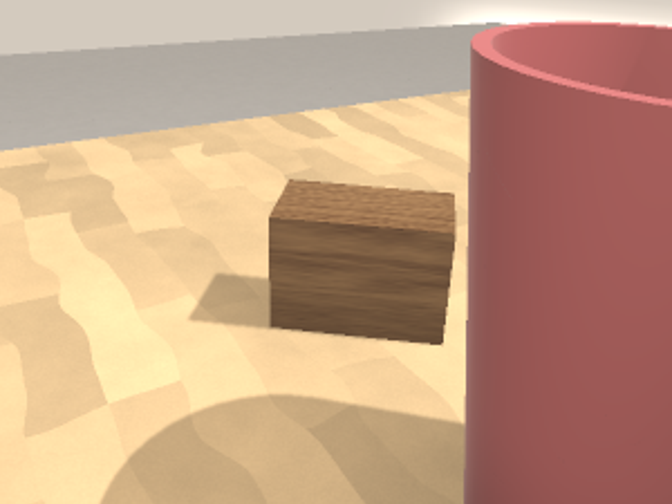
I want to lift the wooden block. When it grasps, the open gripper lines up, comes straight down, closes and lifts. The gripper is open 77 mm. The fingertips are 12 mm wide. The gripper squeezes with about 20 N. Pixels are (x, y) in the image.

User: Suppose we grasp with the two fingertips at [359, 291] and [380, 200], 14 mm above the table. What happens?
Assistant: A finger hits the wooden block on the way in.
